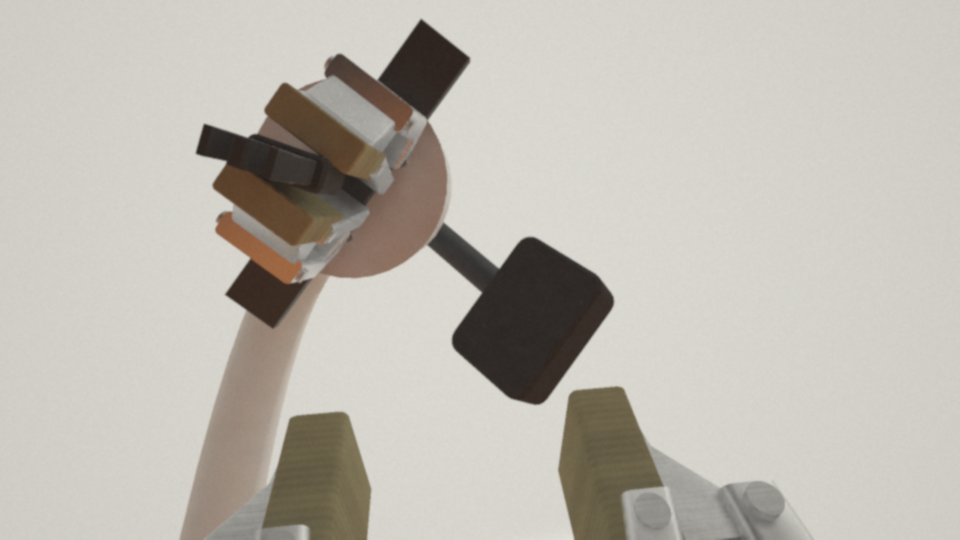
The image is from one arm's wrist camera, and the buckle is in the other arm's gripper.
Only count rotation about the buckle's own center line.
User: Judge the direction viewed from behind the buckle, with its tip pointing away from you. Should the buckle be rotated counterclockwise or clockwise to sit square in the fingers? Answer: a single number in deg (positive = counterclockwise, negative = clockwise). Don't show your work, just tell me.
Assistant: 18

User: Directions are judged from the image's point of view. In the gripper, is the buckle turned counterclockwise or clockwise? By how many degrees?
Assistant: Counterclockwise, 18 degrees
